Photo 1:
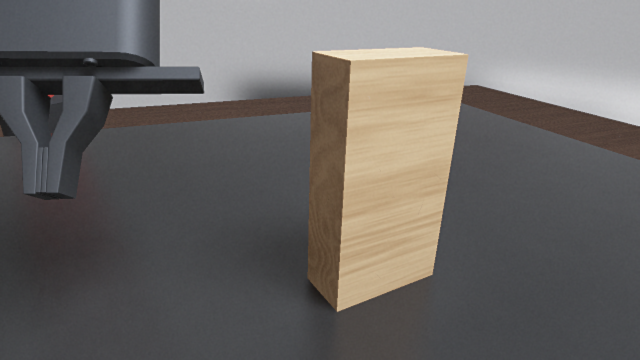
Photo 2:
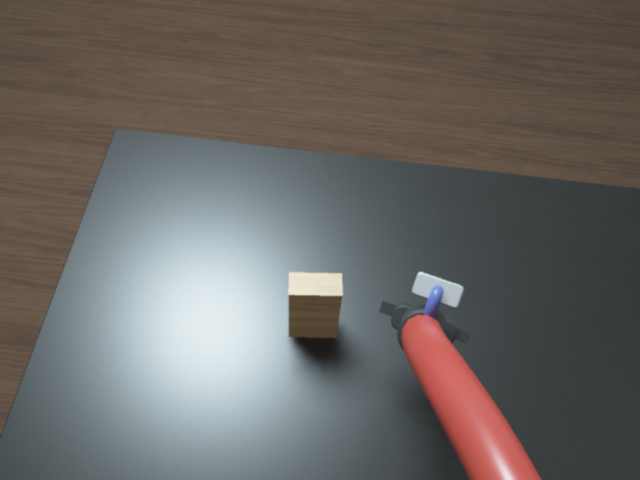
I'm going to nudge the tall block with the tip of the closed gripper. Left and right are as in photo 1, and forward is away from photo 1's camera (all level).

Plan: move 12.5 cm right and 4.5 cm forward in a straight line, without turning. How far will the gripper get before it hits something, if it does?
About 5.1 cm
